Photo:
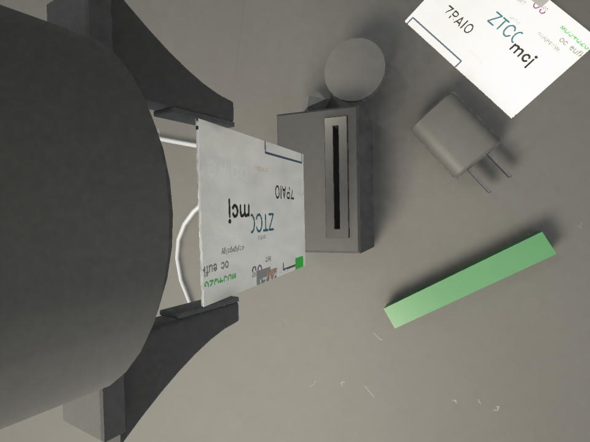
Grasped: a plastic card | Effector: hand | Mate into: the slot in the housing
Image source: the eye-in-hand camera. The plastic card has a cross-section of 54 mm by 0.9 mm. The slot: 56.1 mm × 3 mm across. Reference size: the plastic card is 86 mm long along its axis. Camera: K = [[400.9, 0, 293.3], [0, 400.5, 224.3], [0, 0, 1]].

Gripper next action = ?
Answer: Move the plastic card 18.5 mm up in the image and 5.7 mm closer to the camera. Then guide it straight in.
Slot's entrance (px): (336, 177)
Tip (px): (303, 210)
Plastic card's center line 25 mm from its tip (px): (283, 210)
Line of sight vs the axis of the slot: 16.2°
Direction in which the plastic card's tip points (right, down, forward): [0.37, -0.04, 0.93]
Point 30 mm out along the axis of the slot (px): (319, 173)
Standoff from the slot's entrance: 29.7 mm
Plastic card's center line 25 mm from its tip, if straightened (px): (283, 210)
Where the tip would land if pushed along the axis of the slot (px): (322, 209)
